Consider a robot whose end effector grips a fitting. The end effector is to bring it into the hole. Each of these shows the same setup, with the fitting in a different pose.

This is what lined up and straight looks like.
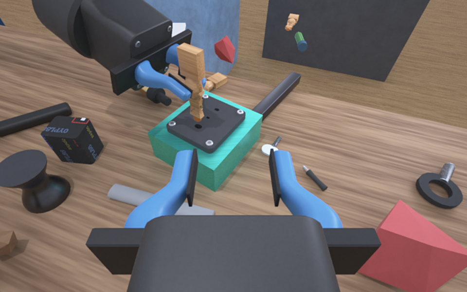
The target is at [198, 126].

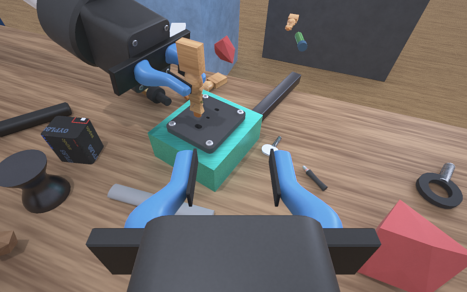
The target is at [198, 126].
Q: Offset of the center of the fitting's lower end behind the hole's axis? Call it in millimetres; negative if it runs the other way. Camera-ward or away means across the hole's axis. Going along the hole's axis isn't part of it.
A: 1
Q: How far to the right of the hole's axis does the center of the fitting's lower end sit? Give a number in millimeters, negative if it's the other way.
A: 0
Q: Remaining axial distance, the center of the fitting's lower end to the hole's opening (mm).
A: 13 mm

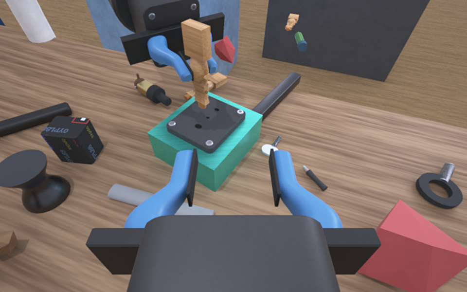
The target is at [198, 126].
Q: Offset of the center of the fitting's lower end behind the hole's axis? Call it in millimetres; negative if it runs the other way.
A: -5
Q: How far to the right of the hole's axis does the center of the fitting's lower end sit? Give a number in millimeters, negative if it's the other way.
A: 5
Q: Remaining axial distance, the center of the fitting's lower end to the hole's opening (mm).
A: 28 mm

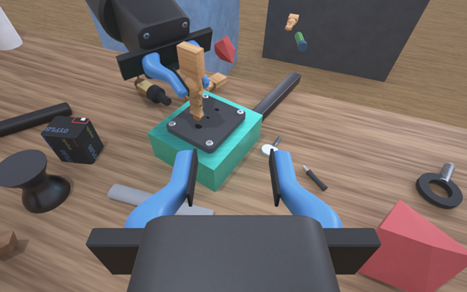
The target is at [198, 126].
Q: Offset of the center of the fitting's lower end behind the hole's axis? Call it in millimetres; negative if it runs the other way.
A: 0
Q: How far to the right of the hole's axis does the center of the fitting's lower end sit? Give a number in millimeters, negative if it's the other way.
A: 0
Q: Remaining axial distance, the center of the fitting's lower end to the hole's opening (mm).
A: 10 mm

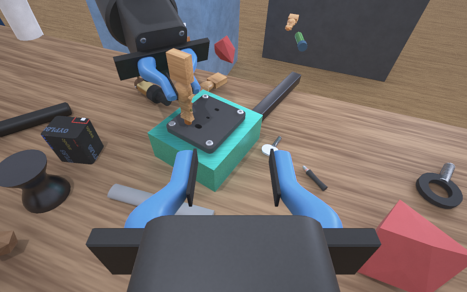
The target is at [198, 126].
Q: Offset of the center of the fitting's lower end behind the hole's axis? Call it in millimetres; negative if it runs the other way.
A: 4
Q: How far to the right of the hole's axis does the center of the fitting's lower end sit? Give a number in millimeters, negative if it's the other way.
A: -9
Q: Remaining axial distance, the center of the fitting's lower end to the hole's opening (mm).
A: 2 mm

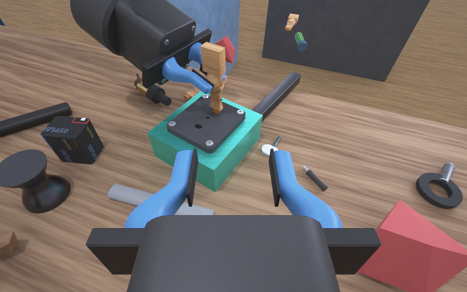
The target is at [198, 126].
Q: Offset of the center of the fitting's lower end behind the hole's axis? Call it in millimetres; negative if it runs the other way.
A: 20
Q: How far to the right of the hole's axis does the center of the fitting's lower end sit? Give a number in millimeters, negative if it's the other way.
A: 19
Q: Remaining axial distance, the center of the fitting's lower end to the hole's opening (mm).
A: 1 mm

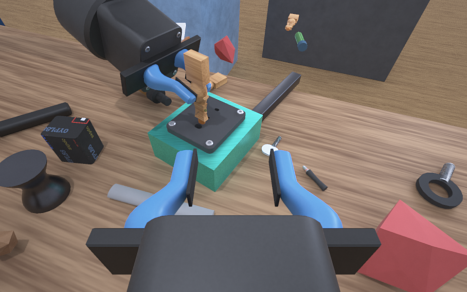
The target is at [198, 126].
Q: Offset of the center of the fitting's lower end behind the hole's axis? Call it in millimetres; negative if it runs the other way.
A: 4
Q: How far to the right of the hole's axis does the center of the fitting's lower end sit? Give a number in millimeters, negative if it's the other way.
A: 4
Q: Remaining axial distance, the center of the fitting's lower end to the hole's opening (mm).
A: 1 mm

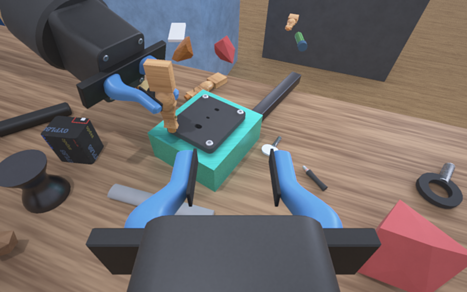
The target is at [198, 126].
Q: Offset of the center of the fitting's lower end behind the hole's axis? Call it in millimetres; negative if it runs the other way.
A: -3
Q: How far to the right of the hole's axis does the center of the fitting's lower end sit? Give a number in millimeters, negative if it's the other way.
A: -25
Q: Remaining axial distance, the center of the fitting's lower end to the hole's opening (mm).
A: 1 mm
